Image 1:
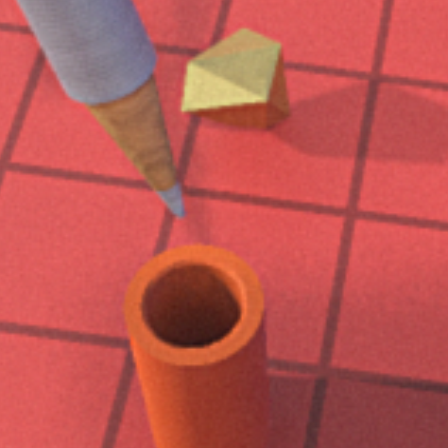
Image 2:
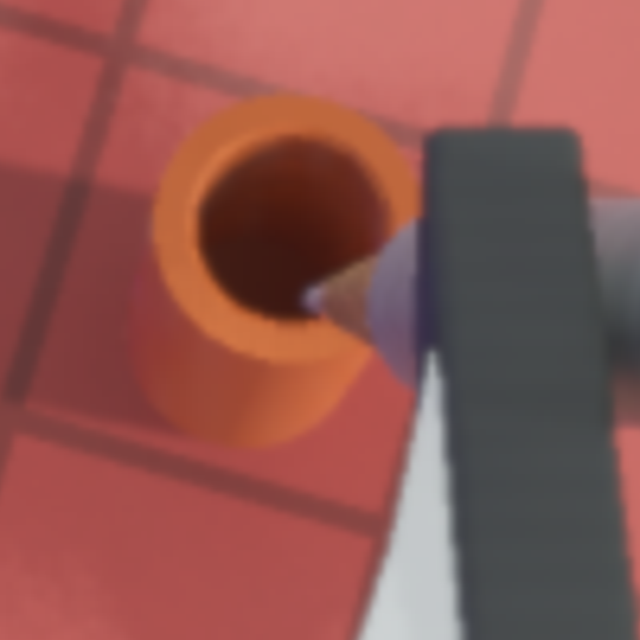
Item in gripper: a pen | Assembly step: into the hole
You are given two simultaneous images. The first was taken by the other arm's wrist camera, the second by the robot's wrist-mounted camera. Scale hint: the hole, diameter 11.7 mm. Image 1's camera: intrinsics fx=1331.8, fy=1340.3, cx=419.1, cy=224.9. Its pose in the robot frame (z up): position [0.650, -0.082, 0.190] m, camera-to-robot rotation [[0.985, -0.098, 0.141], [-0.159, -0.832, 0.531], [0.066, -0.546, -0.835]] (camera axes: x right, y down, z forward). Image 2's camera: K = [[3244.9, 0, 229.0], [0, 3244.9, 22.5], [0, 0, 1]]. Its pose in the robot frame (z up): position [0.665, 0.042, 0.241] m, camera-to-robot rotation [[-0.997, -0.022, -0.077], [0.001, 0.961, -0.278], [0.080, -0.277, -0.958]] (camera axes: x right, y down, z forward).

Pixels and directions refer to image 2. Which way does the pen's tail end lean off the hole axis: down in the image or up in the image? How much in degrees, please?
Down, 11.5 degrees

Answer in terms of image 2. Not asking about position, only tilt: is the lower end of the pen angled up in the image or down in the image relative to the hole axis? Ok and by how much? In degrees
Up, 11.5 degrees
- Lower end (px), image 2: (313, 299)
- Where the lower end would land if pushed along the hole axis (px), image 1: (188, 258)
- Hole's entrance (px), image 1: (194, 303)
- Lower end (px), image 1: (181, 215)
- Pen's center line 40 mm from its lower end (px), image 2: (606, 311)
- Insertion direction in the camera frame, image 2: [-0.08, 0.28, 0.96]
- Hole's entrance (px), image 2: (290, 226)
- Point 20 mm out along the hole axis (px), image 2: (326, 147)
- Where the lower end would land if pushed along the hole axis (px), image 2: (296, 330)
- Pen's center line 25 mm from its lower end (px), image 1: (101, 52)

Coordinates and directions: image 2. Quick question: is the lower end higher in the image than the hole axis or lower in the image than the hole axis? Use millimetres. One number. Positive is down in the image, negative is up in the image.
+6.4

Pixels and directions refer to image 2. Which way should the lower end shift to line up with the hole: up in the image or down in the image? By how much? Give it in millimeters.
Up, 6.4 mm
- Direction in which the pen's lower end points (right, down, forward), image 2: [-0.31, 0.07, 0.95]
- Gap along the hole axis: 9.6 mm
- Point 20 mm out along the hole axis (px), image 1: (180, 210)
